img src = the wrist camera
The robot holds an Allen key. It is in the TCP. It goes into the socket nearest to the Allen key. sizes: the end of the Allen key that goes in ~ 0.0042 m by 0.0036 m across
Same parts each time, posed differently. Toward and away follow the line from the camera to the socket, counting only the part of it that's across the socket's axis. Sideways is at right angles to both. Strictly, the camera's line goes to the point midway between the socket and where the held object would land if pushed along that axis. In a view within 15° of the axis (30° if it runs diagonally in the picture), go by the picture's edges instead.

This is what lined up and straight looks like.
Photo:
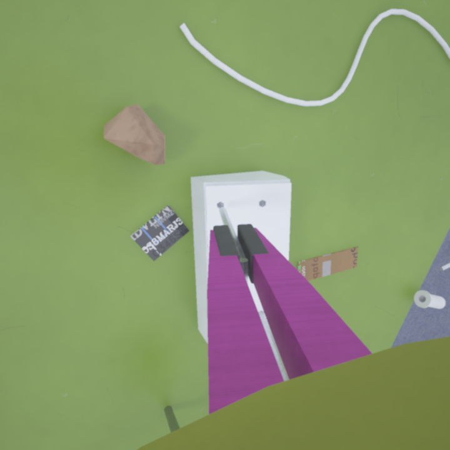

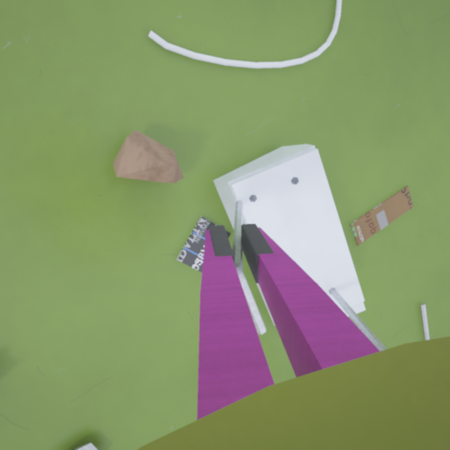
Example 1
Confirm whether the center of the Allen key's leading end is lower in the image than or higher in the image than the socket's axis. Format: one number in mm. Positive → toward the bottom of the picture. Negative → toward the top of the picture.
2.5
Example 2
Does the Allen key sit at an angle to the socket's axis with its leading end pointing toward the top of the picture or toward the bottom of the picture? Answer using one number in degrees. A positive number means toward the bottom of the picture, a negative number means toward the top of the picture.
-4.6

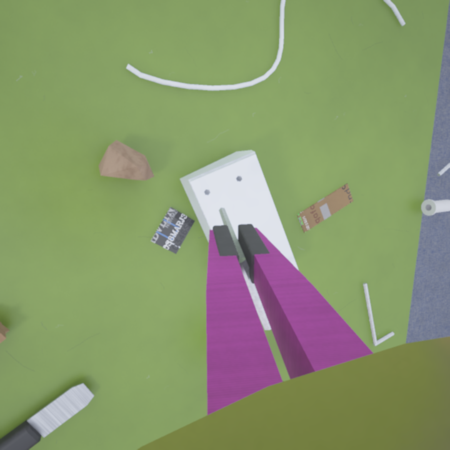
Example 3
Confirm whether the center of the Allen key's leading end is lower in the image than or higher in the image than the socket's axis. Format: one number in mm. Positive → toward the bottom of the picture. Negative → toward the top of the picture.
-1.6
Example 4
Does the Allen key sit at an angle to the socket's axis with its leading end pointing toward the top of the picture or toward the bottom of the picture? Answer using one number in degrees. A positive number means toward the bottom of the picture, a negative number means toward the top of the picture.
0.2

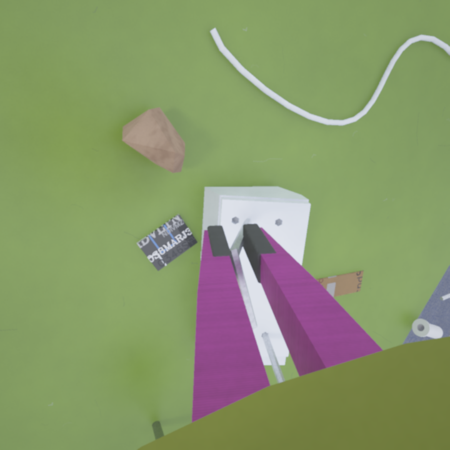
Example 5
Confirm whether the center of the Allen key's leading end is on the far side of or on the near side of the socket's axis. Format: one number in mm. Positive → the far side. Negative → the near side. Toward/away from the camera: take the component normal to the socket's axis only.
3.5
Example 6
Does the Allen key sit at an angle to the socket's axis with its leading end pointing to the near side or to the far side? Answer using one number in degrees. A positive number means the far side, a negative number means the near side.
12.9

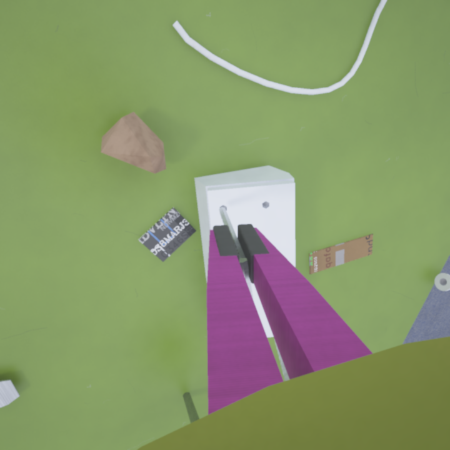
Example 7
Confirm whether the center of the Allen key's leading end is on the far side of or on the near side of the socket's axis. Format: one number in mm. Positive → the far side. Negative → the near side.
-2.7
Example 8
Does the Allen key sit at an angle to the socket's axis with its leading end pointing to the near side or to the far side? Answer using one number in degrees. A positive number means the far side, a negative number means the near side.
4.6
